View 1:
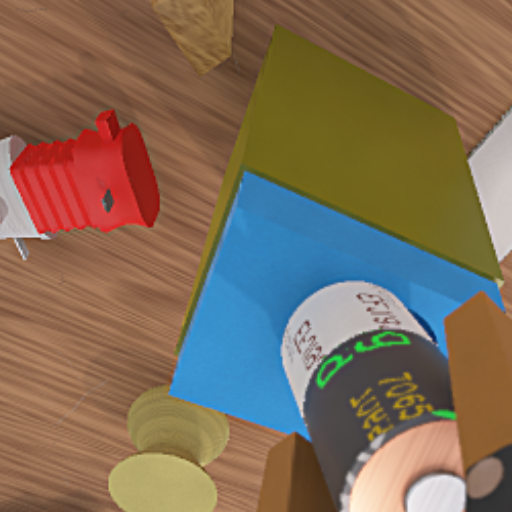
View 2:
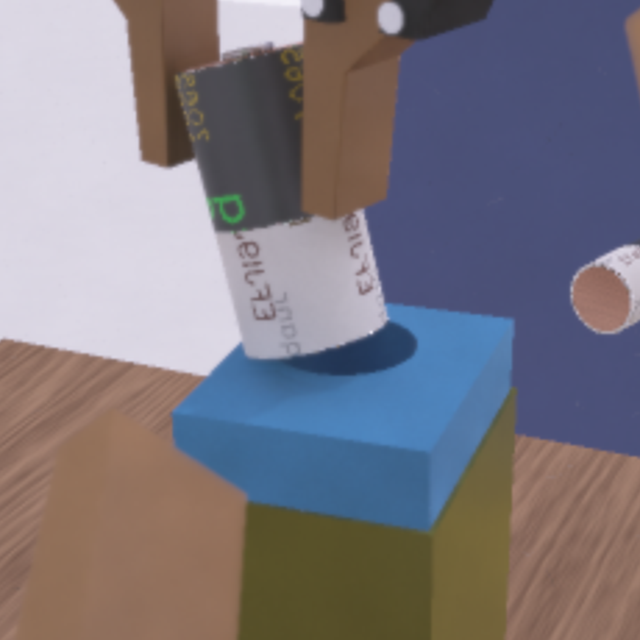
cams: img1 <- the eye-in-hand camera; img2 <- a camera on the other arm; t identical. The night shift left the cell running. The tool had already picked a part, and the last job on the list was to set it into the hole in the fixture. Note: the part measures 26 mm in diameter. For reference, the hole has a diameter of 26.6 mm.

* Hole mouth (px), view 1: (373, 358)
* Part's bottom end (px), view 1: (348, 347)
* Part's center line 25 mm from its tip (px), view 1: (383, 408)
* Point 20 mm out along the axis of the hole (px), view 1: (376, 424)
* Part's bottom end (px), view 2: (316, 337)
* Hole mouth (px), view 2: (344, 343)
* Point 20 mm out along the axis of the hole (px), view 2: (343, 239)
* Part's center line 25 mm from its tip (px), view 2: (283, 199)
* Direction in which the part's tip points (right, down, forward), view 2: [0.23, 0.94, 0.27]
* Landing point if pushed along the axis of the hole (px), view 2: (317, 356)
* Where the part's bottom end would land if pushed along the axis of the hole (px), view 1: (348, 335)

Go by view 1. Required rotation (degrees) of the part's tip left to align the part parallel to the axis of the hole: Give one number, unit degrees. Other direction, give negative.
-13.5

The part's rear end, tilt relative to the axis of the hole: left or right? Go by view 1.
Right

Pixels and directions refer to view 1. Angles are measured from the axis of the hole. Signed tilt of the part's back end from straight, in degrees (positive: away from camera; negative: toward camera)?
-11.1°

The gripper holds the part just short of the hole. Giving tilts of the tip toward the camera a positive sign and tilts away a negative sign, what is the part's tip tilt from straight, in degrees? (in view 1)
-11.1°

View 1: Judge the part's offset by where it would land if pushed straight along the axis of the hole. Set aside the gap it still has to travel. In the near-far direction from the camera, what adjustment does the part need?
Move it farther from the camera.

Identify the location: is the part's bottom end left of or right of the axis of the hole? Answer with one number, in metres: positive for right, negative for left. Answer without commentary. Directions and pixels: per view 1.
-0.0048

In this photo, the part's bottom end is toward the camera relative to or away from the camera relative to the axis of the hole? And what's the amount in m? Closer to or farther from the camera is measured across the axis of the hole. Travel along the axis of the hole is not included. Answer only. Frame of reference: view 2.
0.0054 m toward

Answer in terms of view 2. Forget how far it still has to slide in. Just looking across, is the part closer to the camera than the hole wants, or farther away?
closer
